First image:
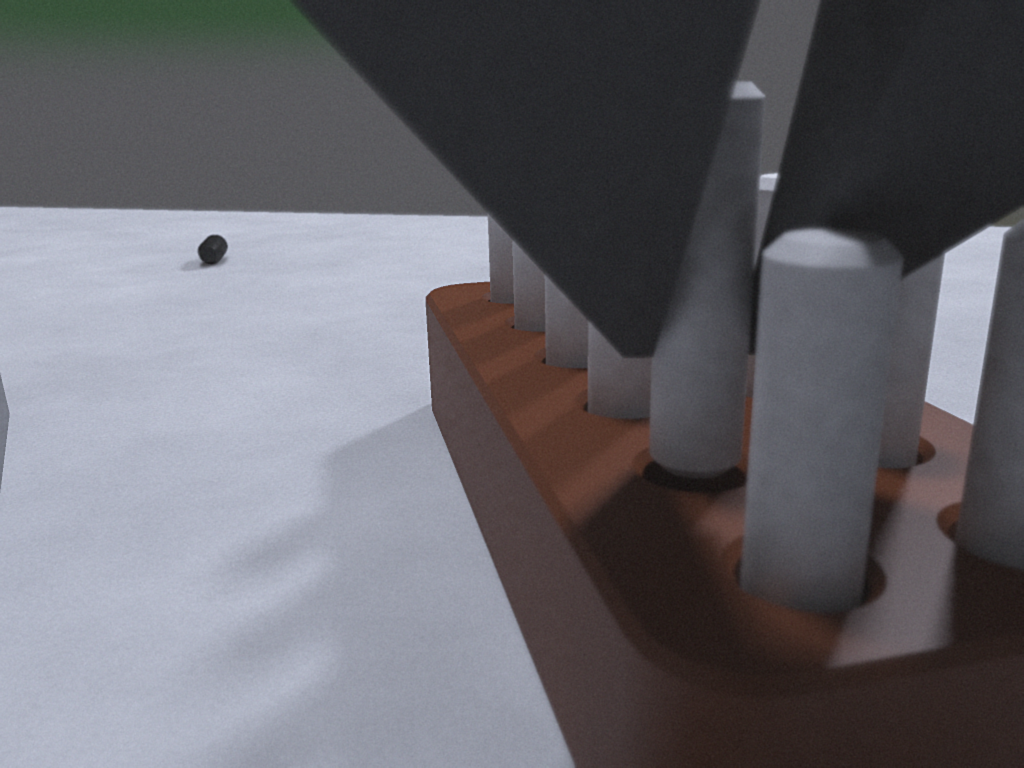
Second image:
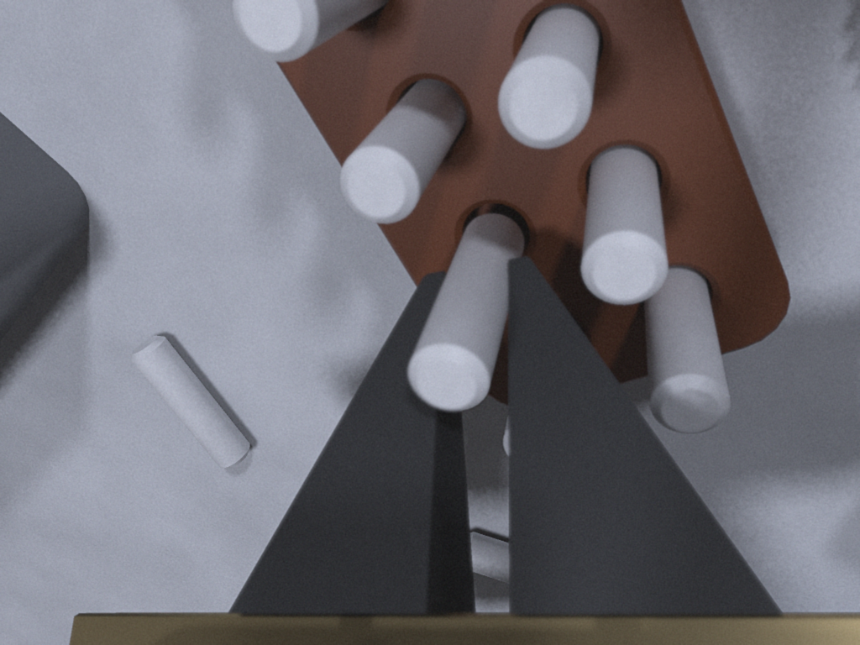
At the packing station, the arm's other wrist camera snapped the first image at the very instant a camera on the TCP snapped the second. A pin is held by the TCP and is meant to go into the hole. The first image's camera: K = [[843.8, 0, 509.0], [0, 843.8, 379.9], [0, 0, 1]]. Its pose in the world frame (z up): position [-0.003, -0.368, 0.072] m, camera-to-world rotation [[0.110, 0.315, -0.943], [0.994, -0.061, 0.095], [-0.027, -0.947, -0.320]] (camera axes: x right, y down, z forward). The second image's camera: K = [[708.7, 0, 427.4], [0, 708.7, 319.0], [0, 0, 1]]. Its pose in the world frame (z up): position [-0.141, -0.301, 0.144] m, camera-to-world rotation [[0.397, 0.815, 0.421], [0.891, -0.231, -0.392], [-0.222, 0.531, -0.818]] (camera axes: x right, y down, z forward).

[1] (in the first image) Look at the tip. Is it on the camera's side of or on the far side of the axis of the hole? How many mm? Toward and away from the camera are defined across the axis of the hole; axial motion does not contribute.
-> 0 mm
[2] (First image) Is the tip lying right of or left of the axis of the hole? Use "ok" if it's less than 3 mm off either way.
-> ok
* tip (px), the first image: (694, 464)
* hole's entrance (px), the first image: (694, 465)
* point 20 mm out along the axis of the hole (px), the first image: (701, 305)
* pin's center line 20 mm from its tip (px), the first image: (701, 304)
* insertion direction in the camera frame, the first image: [0.03, 0.95, 0.32]
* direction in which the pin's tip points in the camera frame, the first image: [0.03, 0.95, 0.32]
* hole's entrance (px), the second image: (494, 237)
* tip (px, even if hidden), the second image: (494, 238)
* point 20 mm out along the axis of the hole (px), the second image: (476, 293)
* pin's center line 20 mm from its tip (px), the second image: (476, 293)
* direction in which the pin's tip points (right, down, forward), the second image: [0.22, -0.53, 0.82]
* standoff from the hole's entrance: 0 mm
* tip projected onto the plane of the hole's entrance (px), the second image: (494, 237)
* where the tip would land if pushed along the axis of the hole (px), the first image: (694, 465)
